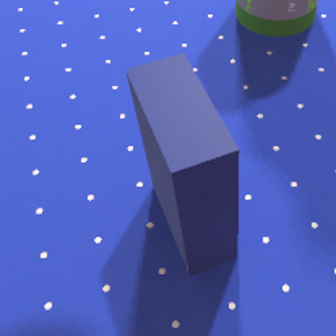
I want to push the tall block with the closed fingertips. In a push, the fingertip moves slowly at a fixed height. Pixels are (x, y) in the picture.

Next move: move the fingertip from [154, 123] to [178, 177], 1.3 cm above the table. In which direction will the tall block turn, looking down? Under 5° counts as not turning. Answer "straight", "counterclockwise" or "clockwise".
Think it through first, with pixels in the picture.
In the picture, it goes mostly down.
The center of mass is at [186, 171]. Projected to the push's height, it's at [191, 206].
The push's line passes through the center of mass.
Pushing down, through the center of mass, slides it with almost no turn.
Answer: straight
